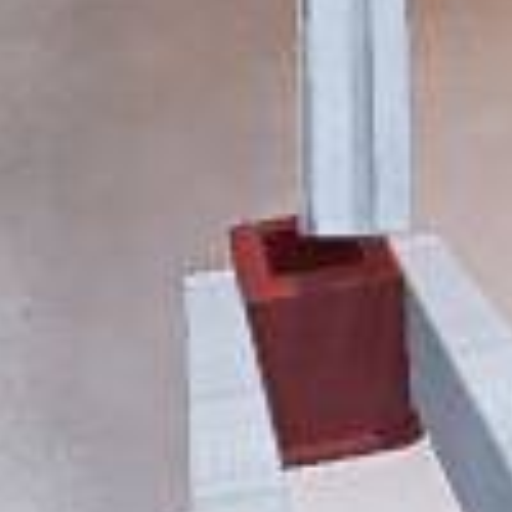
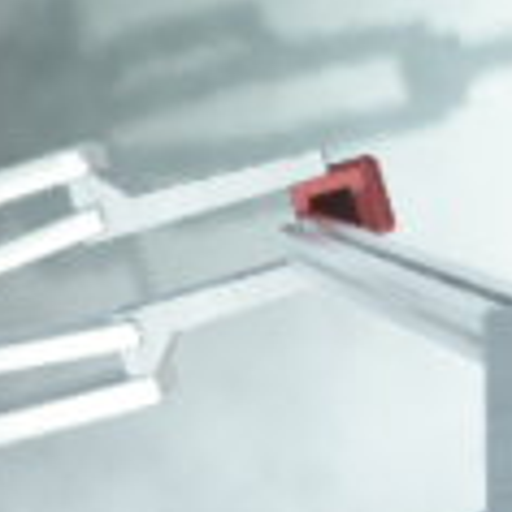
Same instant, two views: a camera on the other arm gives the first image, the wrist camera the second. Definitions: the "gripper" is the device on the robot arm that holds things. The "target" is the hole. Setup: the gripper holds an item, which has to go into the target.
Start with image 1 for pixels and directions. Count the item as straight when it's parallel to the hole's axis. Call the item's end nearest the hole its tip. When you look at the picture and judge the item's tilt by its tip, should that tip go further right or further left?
The tip should go further right.

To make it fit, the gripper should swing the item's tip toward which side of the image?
Right

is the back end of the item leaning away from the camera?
yes

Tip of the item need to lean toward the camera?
No

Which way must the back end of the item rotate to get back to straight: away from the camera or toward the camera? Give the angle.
Toward the camera, 30°

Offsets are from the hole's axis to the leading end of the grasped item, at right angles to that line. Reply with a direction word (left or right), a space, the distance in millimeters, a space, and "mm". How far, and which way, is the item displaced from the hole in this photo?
right 5 mm

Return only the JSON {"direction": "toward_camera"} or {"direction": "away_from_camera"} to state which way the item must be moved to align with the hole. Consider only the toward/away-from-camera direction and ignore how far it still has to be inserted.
{"direction": "away_from_camera"}

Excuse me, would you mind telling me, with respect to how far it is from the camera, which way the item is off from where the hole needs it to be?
Too near the camera

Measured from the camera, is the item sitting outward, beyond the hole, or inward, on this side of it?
Inward
